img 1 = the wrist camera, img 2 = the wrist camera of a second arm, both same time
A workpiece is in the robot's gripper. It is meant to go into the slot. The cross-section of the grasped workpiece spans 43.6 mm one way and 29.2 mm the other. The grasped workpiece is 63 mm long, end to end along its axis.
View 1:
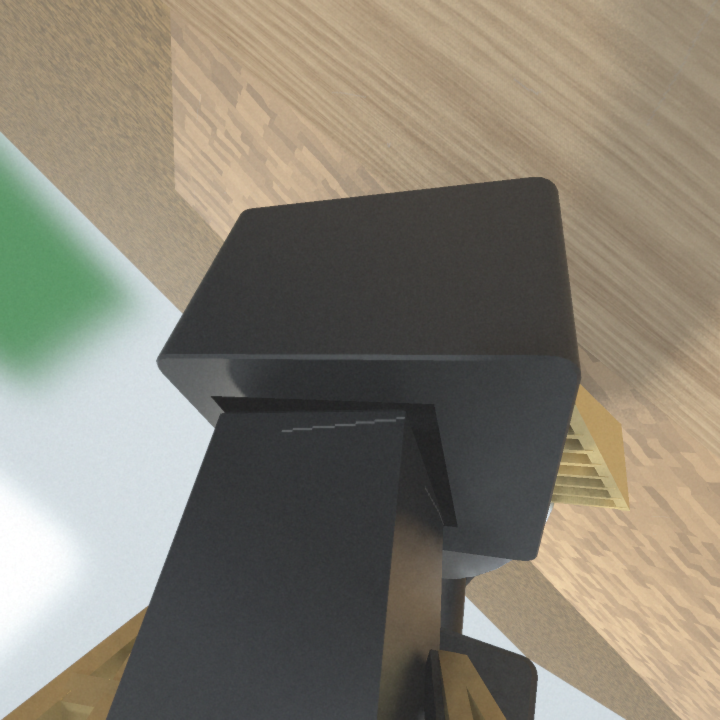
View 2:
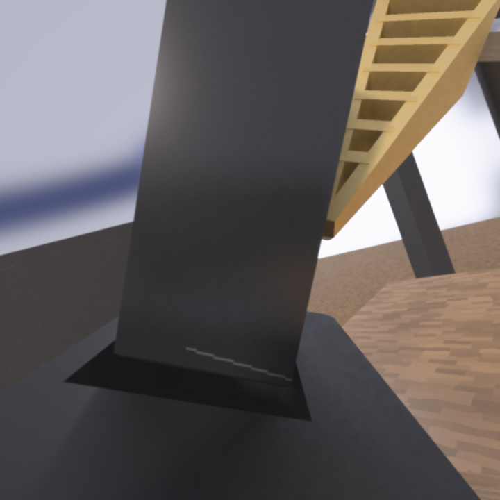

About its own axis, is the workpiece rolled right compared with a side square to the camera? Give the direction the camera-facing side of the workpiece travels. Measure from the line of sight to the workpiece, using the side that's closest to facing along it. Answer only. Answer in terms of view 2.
No
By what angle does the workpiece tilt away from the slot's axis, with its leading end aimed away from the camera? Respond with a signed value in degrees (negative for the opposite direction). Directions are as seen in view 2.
1
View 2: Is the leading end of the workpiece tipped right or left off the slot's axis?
Left
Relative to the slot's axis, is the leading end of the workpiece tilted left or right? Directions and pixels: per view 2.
Left
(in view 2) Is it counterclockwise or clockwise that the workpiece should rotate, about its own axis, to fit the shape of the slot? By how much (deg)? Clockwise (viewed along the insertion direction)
2 degrees clockwise
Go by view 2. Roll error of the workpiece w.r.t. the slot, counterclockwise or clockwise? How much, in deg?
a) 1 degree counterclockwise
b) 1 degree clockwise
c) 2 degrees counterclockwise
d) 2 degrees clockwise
c
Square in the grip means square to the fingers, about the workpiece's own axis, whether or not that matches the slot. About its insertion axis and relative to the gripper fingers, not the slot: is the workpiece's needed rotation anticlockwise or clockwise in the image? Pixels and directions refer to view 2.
clockwise
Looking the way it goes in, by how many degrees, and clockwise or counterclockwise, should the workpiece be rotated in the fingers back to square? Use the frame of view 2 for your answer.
It should be rotated 21° clockwise back to square.
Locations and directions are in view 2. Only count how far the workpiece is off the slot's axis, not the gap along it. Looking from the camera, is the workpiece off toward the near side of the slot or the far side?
Far side
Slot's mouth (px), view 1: (353, 472)
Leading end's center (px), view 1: (349, 469)
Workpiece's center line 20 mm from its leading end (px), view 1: (329, 589)
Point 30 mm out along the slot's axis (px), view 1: (314, 657)
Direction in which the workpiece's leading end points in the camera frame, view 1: [0.15, -0.80, 0.59]
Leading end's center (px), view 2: (216, 327)
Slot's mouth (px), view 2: (212, 337)
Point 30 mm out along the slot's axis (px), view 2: (230, 201)
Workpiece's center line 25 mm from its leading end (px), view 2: (235, 221)
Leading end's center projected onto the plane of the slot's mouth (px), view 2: (215, 332)
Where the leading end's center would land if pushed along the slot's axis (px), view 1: (350, 464)
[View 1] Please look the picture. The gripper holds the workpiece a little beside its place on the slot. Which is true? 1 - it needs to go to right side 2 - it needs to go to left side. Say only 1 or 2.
1
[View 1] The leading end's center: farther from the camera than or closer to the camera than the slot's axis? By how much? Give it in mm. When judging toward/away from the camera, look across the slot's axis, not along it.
3 mm closer
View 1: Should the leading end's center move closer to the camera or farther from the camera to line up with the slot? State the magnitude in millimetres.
3 mm farther
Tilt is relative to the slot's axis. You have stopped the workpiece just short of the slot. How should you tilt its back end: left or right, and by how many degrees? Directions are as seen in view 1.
Left, 3°
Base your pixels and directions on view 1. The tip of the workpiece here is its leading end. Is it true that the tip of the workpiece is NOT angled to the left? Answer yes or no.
no
